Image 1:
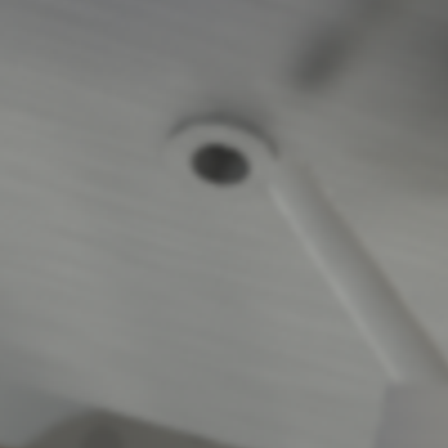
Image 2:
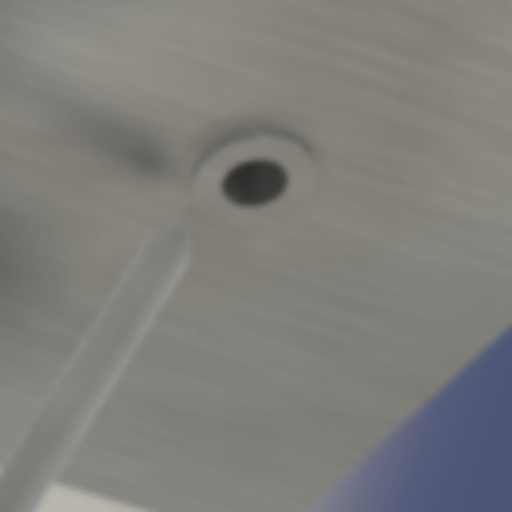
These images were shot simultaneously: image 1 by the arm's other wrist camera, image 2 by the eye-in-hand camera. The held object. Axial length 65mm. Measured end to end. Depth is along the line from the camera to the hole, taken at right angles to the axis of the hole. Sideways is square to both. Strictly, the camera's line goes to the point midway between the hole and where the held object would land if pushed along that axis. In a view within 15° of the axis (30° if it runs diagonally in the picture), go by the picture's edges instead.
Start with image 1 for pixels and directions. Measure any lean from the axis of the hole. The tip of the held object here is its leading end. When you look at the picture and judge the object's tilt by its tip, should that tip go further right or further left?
The tip should go further right.

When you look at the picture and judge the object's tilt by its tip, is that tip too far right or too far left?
The tip is too far left.

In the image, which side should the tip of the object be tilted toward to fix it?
Right

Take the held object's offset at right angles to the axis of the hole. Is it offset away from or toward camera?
Toward

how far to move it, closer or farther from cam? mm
farther, 5.4 mm

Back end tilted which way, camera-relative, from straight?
Toward the camera.

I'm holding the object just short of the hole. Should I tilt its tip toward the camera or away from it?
Toward the camera.

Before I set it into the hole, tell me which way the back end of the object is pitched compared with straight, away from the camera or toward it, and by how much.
Toward the camera by 21.3°

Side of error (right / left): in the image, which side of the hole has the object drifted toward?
Right

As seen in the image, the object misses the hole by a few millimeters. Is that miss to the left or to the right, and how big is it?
To the right, 6.0 mm
